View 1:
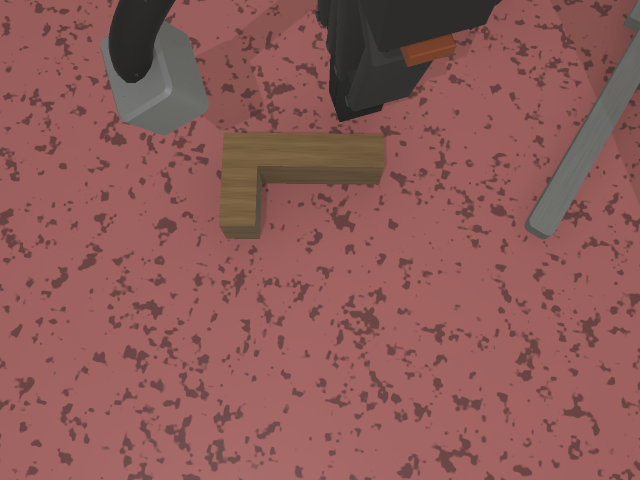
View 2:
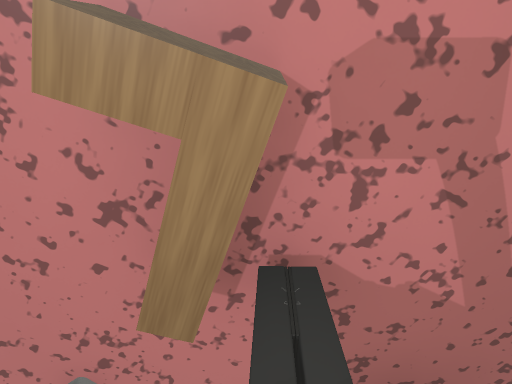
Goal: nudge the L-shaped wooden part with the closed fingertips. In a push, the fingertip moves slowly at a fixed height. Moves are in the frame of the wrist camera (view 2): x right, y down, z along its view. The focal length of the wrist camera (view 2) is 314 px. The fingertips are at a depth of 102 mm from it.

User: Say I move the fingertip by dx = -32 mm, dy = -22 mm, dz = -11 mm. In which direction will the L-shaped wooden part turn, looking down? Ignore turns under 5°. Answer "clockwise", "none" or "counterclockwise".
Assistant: clockwise

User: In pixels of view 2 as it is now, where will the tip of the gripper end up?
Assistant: (178, 228)

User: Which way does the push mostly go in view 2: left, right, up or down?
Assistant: left

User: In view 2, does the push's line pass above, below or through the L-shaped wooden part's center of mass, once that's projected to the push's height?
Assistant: Below it
